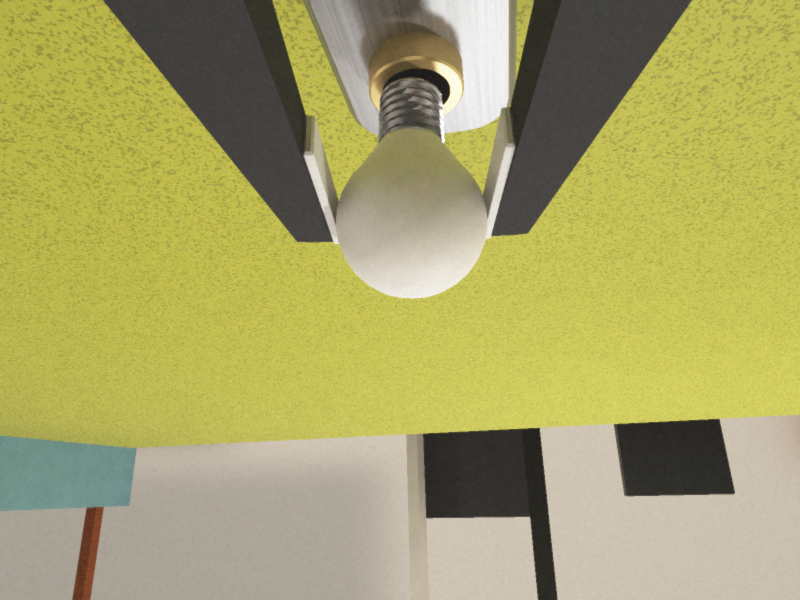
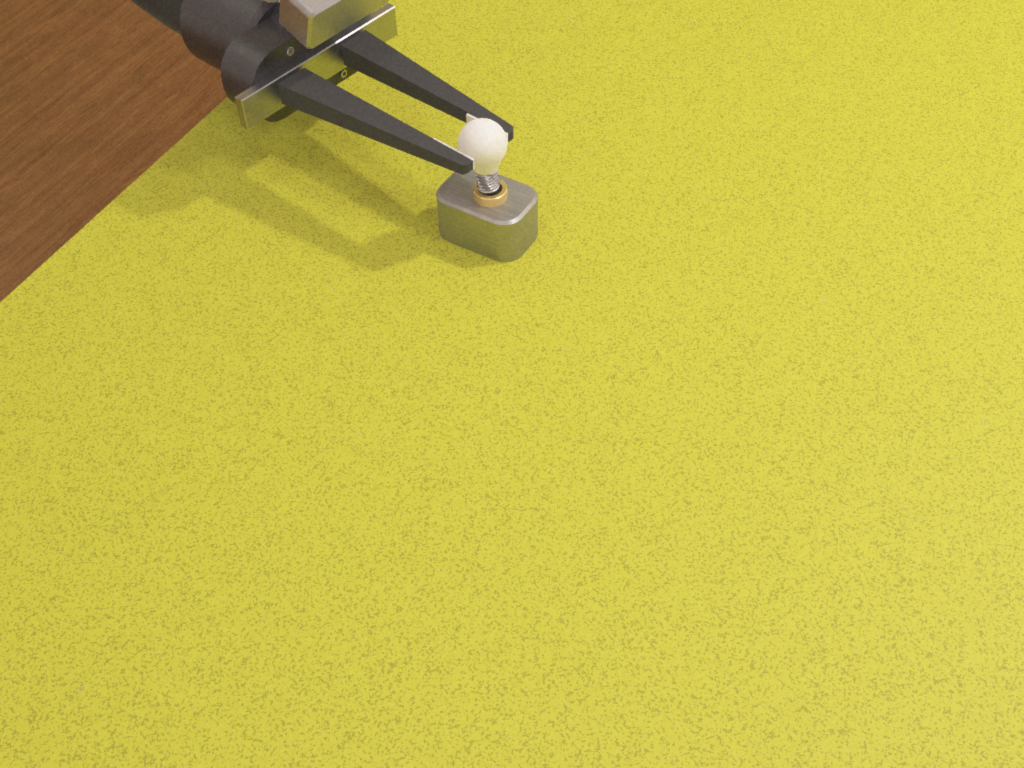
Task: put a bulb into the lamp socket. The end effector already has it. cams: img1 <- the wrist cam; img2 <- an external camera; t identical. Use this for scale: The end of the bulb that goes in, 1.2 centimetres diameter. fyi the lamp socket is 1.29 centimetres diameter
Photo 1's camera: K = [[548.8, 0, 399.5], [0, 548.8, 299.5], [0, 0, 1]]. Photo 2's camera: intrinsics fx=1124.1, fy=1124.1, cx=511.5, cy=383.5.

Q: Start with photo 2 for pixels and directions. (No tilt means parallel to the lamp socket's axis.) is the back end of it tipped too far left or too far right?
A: left
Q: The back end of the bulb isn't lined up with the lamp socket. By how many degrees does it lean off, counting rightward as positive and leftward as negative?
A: -5°
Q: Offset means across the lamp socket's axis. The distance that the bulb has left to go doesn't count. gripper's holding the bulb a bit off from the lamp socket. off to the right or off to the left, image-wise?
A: to the left
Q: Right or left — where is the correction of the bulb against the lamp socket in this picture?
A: Right
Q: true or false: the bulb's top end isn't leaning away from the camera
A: false
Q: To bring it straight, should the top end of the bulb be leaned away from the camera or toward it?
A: Lean it 2 degrees toward the camera.
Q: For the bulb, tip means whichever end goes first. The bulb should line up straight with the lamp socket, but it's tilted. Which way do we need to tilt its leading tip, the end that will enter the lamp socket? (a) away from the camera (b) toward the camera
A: a
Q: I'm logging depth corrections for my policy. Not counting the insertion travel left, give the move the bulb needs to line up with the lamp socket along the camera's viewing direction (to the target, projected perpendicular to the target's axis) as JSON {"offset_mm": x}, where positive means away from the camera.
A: {"offset_mm": 0.8}
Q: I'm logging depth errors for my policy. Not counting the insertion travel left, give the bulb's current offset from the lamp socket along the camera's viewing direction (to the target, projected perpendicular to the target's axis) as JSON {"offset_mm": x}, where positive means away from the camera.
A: {"offset_mm": -0.8}
